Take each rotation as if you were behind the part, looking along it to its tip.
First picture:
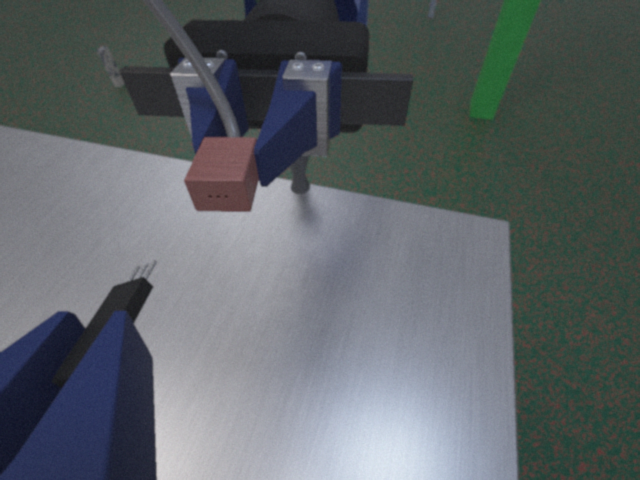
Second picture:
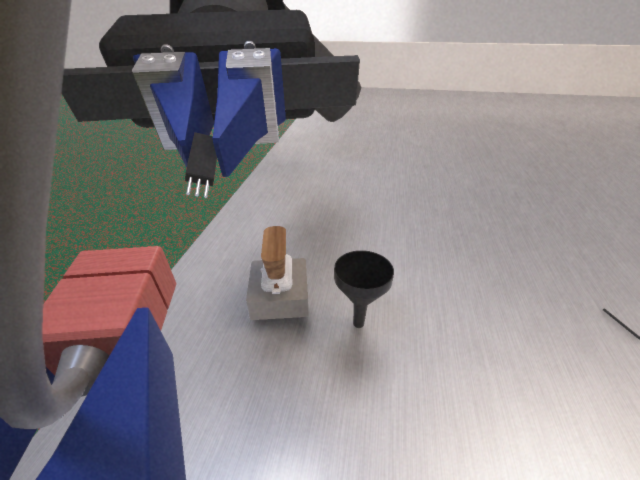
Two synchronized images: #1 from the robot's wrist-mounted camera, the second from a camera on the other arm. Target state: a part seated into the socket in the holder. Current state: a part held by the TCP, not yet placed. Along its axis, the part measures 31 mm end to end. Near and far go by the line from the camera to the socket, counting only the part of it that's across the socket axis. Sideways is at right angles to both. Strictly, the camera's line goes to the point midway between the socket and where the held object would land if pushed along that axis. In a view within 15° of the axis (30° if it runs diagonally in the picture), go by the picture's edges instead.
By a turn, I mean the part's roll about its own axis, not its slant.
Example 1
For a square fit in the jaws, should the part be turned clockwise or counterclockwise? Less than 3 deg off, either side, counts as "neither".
clockwise
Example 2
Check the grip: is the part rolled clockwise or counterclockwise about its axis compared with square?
counterclockwise
